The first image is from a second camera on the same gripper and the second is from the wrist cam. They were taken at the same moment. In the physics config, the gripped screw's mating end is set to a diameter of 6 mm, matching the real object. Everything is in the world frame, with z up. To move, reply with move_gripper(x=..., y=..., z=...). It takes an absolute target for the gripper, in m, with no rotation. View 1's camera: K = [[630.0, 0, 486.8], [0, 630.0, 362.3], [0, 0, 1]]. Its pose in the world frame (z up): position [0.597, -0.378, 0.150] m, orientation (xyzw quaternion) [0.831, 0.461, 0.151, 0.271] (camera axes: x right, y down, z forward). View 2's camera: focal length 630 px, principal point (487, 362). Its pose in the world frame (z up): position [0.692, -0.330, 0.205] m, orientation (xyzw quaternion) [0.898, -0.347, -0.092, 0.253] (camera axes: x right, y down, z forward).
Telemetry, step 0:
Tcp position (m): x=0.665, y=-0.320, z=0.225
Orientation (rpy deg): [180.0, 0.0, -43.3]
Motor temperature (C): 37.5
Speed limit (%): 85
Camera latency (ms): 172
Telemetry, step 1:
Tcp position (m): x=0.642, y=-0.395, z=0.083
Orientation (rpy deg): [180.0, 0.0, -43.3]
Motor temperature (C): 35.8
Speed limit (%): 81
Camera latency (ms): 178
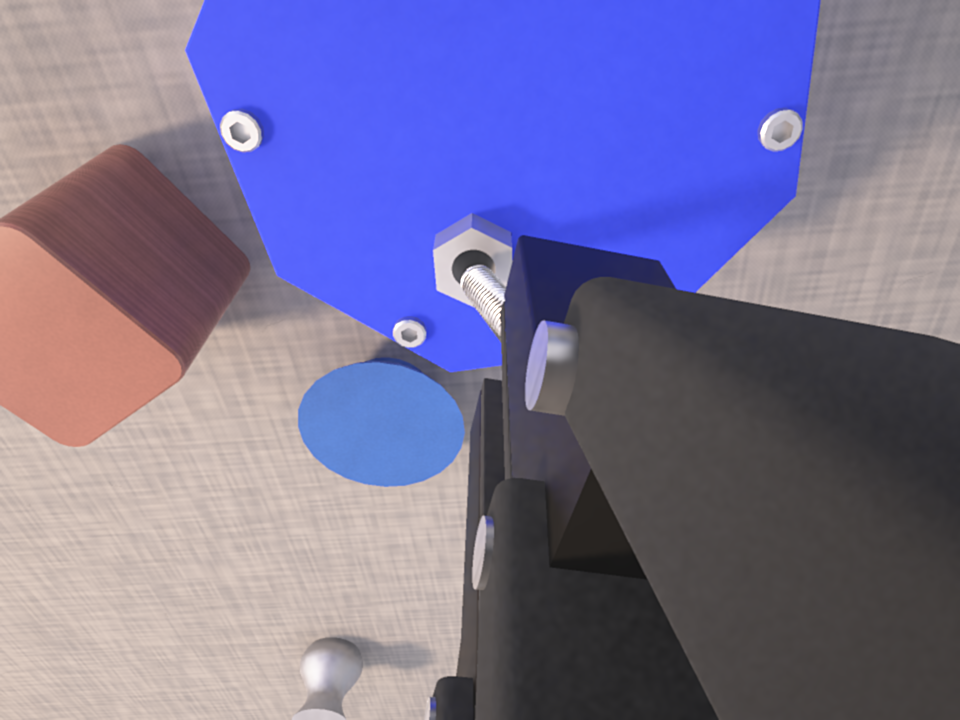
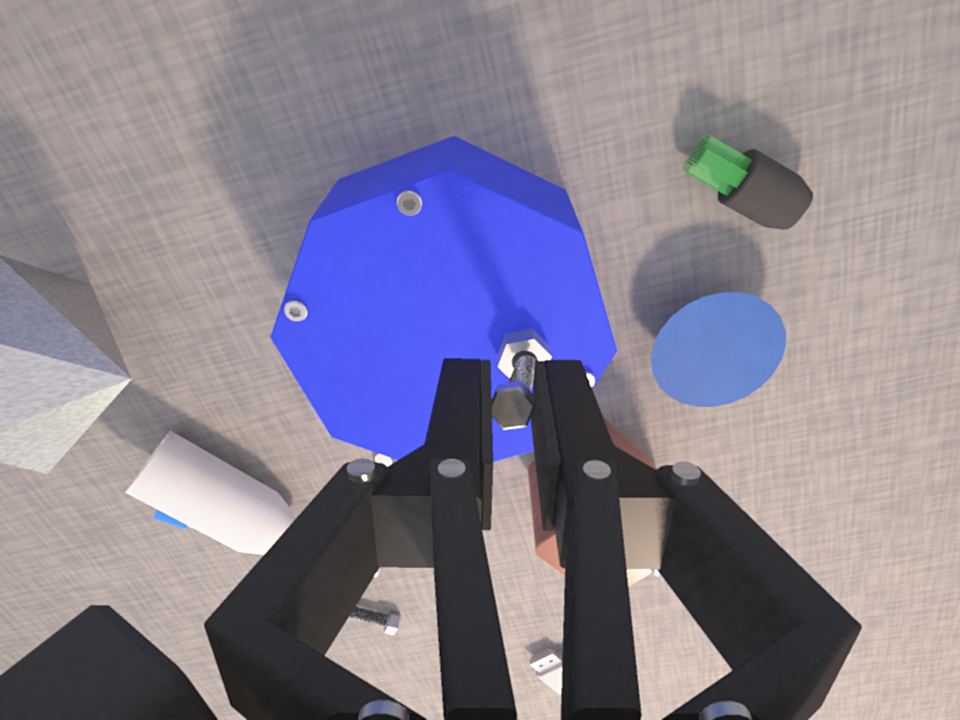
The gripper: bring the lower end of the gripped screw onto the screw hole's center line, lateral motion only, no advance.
move_gripper(x=0.641, y=-0.395, z=0.083)
